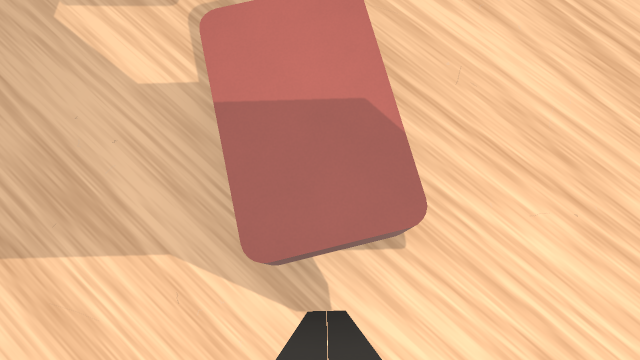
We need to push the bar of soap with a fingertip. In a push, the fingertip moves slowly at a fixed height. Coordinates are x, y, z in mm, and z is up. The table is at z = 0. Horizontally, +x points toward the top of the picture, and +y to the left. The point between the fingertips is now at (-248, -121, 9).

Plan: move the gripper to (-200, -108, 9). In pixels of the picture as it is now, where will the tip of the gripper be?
(290, 179)

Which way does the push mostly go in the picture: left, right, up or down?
up

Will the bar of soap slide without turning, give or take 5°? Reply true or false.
false
